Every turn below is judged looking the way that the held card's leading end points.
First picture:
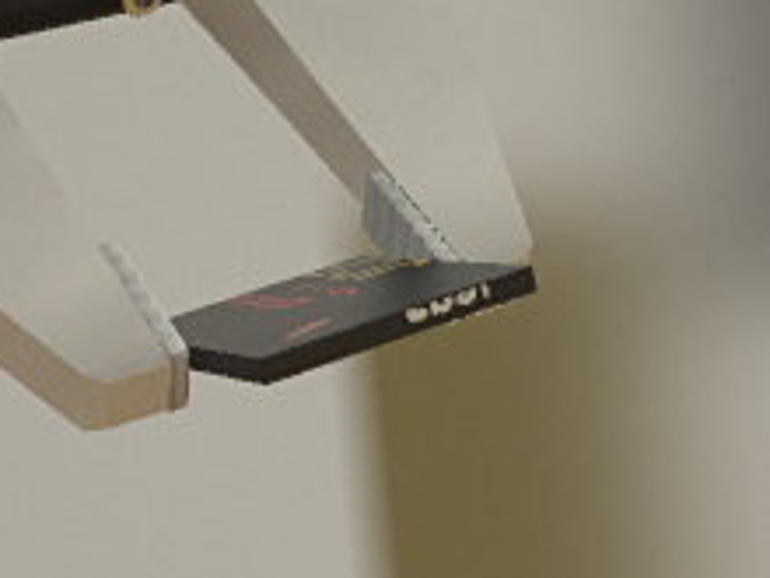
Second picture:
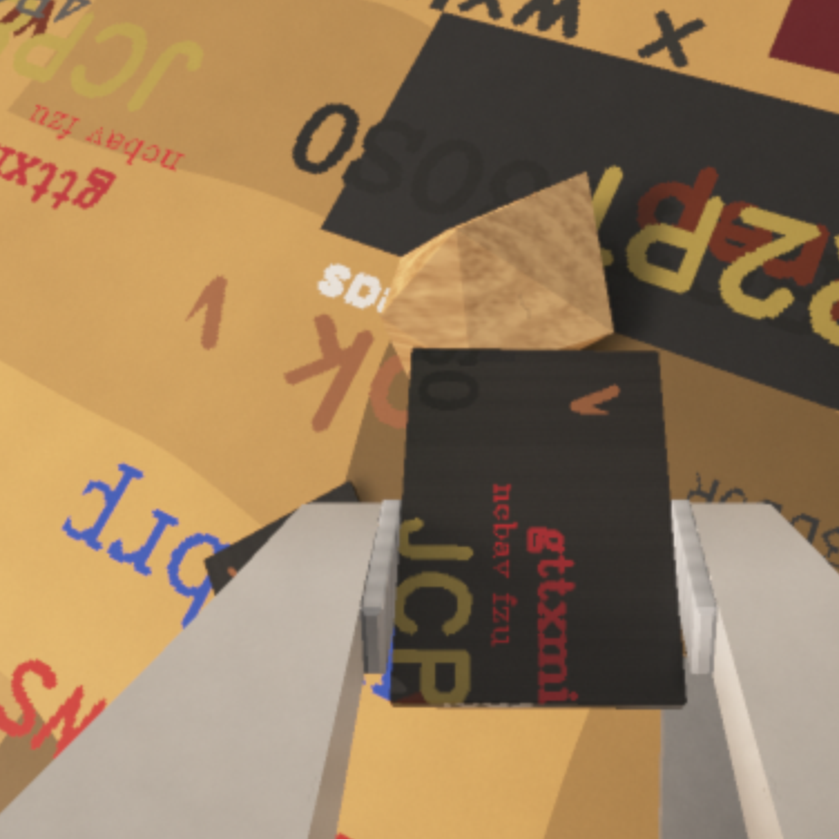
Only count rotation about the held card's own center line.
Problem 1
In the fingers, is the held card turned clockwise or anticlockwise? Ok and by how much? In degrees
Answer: 2 degrees clockwise
